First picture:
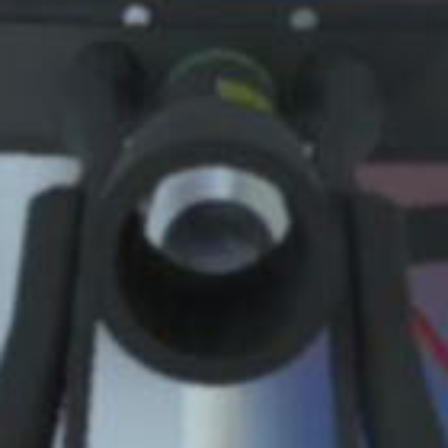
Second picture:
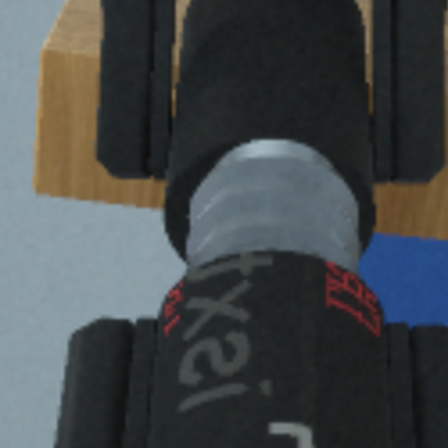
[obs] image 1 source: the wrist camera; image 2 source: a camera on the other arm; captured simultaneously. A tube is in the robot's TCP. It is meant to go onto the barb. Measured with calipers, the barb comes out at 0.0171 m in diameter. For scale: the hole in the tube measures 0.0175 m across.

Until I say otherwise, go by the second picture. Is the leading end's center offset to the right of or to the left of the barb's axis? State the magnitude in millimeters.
0.5 mm left

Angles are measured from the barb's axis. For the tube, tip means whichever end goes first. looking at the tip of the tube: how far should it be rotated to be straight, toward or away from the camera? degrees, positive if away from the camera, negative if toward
+3°

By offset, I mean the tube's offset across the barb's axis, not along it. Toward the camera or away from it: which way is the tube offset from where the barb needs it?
Away

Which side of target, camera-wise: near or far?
Far.
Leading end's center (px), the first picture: [215, 196]
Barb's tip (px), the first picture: [218, 253]
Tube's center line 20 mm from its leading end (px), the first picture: [214, 231]
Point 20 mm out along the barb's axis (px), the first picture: [217, 304]
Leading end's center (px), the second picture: [269, 221]
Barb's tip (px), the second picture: [274, 187]
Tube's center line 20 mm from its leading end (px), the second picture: [272, 107]
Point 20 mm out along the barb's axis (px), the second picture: [276, 66]
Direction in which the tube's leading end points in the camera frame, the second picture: [0.00, 0.50, -0.87]
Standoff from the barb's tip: 2.6 mm
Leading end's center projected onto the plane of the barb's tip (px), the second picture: [269, 238]
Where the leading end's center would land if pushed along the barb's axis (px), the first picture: [215, 191]

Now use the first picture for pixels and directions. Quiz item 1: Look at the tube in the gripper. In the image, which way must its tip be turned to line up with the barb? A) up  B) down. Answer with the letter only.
A

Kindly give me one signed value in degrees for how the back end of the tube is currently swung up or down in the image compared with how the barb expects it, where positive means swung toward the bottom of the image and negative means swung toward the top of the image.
-3°

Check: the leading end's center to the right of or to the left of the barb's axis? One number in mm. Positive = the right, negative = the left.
-0.3

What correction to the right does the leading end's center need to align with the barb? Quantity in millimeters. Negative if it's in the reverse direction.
0.3
